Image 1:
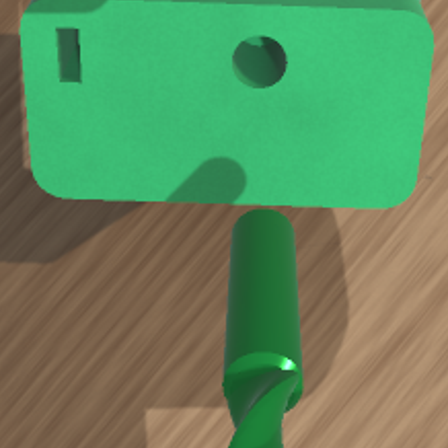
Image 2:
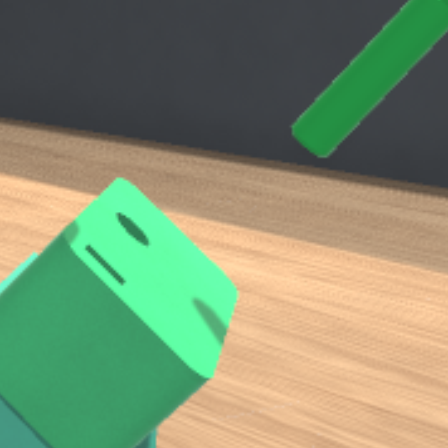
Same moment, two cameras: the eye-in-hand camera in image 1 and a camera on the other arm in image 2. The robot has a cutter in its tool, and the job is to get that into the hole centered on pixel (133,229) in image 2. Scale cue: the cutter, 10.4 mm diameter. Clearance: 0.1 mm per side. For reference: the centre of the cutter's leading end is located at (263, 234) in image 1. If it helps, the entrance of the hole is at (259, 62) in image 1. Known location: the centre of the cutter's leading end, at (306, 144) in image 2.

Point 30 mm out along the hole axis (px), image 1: (259, 126)
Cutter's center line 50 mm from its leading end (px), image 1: (263, 420)
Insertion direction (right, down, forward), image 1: [0.00, -0.52, 0.86]
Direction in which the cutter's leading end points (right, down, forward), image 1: [0.00, -0.48, 0.88]
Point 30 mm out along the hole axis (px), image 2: (222, 141)
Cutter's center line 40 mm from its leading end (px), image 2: (432, 11)
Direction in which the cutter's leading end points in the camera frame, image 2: [-0.61, 0.75, 0.28]
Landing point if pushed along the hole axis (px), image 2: (175, 269)
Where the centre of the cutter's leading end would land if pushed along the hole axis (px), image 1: (262, 128)
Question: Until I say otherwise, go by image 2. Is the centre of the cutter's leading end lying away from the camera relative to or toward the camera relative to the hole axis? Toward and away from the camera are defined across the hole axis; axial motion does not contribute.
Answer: Away
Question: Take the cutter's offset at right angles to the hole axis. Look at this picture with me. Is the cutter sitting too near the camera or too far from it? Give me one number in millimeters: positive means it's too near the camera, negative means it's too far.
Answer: -1.8 mm
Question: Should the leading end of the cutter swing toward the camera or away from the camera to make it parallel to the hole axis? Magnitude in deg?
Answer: 0°
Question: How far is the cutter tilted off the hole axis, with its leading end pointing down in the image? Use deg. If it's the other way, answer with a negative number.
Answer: 3
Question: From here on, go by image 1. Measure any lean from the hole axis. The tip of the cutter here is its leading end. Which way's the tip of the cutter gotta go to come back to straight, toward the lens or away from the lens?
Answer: Toward
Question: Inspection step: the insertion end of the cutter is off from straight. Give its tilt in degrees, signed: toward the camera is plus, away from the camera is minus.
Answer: -3°
